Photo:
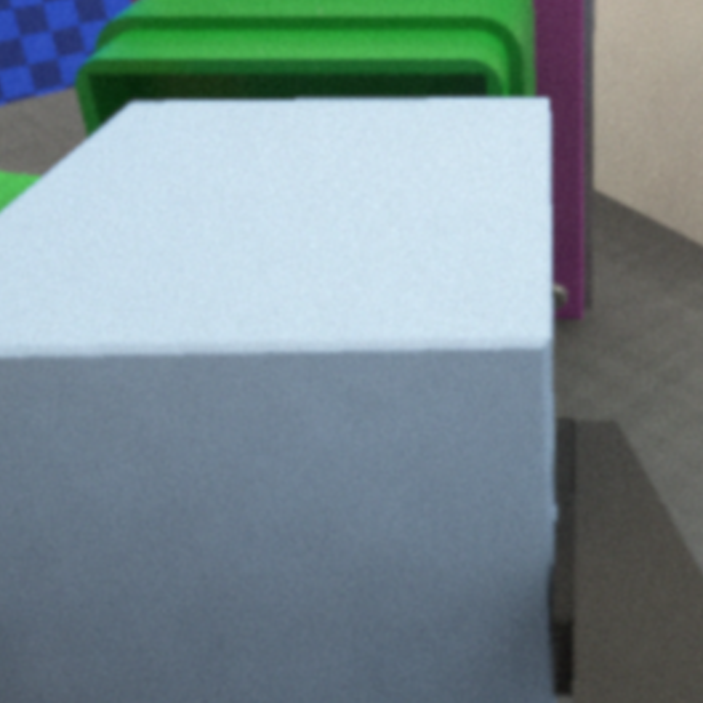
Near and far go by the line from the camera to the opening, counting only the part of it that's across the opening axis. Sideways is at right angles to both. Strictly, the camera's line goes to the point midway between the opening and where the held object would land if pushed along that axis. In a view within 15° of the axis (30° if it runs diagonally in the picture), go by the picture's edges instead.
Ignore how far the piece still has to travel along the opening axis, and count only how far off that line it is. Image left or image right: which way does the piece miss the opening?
Image right
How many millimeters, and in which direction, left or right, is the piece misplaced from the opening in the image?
7.4 mm, right
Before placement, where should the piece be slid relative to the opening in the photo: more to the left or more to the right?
It should be slid more to the left.
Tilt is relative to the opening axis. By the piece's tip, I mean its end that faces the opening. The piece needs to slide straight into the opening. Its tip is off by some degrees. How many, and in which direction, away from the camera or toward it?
4.0 degrees, away from the camera.
